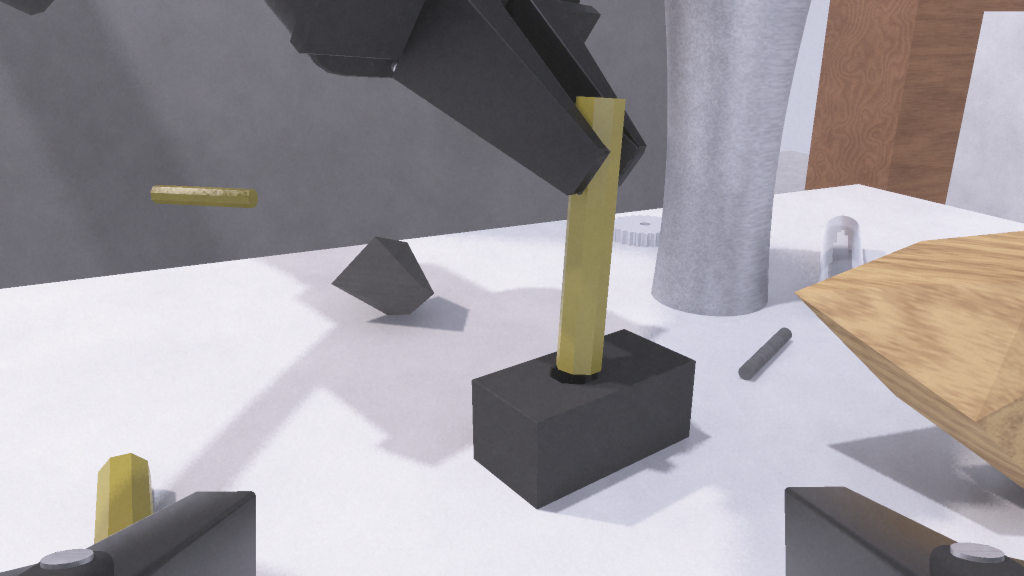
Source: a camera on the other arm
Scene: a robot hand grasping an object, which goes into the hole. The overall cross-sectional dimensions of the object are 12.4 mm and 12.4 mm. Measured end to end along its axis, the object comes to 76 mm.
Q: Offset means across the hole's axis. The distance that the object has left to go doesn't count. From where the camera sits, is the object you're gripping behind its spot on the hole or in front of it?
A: In front
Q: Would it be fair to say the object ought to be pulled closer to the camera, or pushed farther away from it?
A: pushed
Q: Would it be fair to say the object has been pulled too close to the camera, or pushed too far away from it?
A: pulled
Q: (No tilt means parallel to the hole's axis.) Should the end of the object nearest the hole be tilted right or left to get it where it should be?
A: right
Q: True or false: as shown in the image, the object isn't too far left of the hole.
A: True
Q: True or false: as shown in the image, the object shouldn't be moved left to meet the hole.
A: False
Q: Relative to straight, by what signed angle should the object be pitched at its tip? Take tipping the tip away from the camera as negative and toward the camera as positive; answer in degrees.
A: -6°
